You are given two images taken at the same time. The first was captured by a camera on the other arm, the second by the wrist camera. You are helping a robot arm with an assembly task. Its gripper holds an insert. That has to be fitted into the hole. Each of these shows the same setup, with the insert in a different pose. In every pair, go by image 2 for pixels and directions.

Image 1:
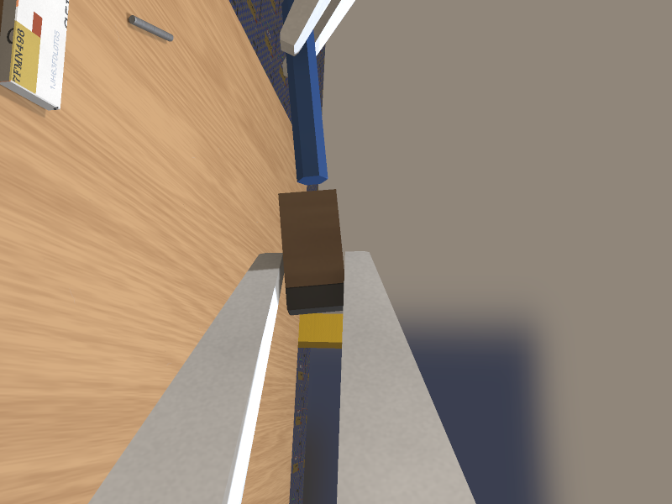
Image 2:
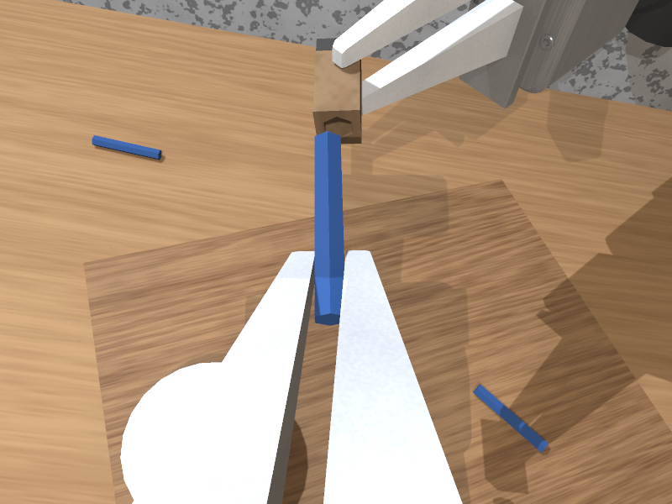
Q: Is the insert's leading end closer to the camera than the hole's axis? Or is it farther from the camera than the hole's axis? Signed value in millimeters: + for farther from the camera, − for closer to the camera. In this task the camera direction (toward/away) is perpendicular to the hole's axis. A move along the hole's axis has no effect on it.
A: -1
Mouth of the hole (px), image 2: (338, 128)
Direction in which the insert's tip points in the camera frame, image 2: [-0.02, -0.89, 0.46]

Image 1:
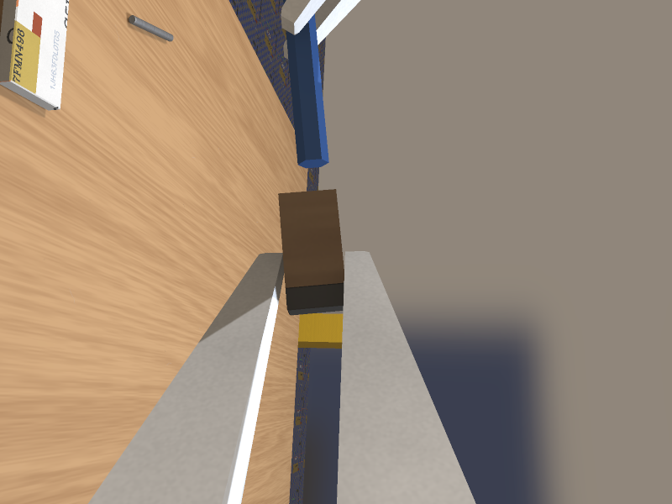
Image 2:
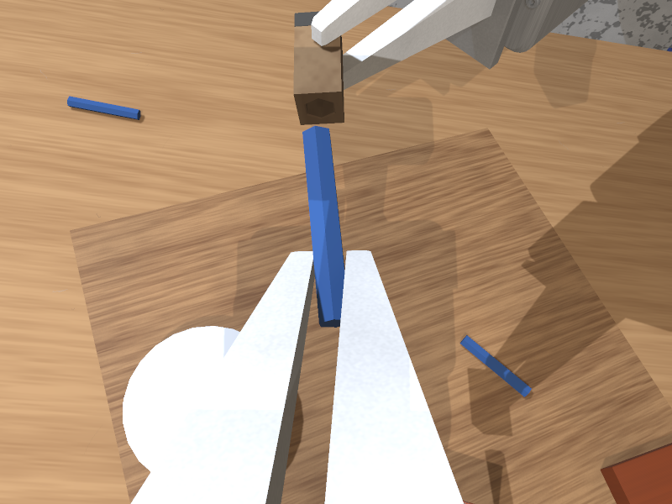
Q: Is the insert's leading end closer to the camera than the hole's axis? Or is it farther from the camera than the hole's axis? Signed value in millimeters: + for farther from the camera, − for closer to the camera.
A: -2
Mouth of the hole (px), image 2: (320, 109)
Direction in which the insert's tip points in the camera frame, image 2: [-0.10, -0.93, 0.36]

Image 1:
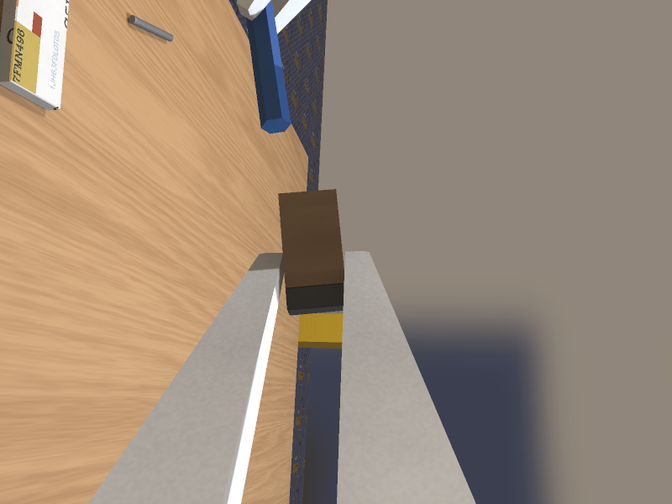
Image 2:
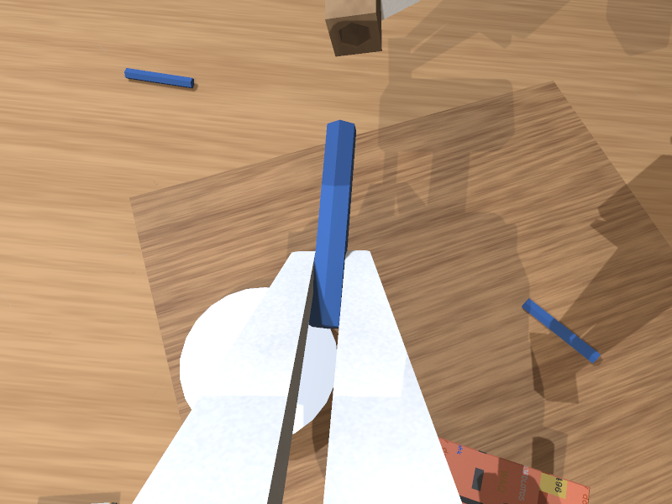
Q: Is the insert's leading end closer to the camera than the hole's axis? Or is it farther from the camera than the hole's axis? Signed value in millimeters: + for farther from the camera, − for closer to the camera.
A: +7
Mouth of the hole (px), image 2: (354, 35)
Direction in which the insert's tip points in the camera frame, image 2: [0.08, -0.97, 0.25]

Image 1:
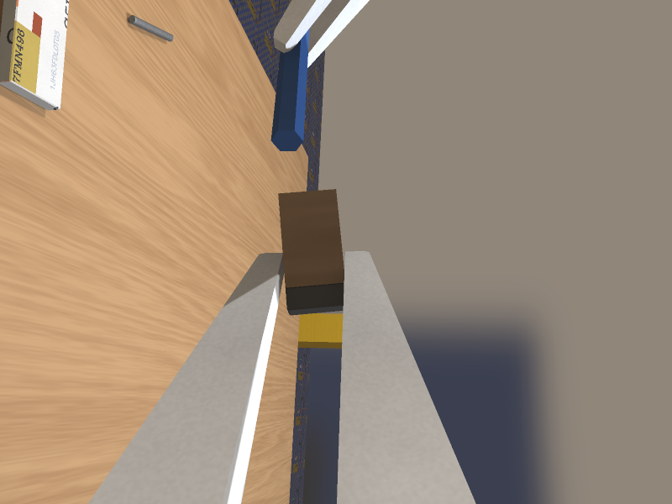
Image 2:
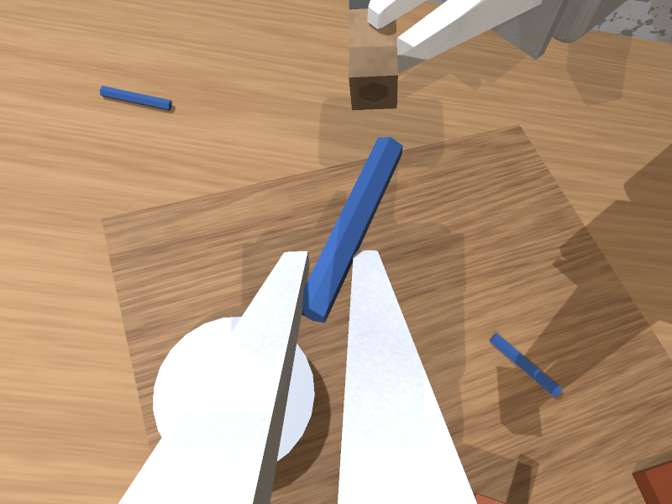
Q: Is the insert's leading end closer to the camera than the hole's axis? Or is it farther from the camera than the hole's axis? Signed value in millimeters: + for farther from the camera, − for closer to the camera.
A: +4
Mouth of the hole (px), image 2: (373, 93)
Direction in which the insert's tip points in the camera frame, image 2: [0.40, -0.83, 0.40]

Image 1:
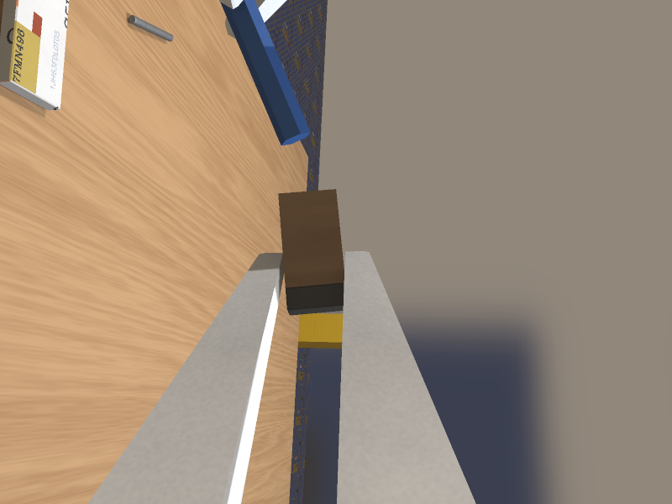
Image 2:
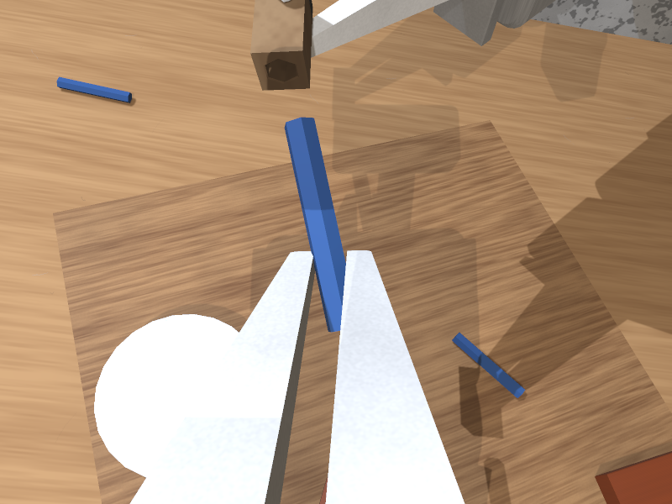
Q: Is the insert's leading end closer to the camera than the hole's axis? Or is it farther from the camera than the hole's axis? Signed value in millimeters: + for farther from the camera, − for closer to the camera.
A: +1
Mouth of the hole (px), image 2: (281, 71)
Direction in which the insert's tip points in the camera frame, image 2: [-0.21, -0.98, 0.06]

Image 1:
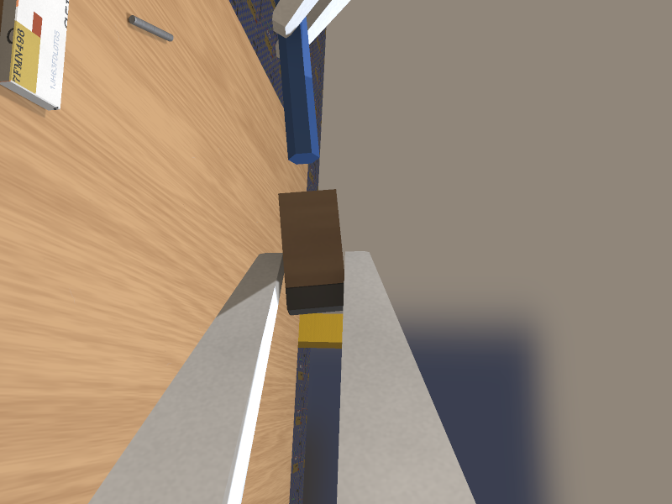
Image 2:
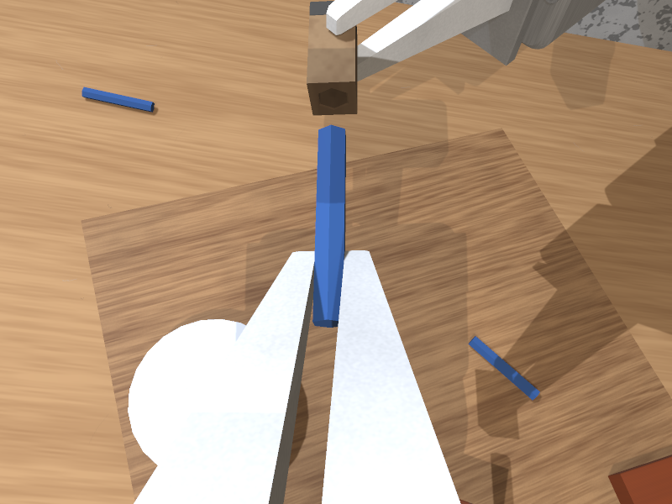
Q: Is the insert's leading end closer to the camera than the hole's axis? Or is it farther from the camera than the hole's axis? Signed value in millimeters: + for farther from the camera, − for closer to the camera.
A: 0
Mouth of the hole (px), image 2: (333, 99)
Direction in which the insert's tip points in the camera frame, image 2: [0.01, -0.93, 0.36]
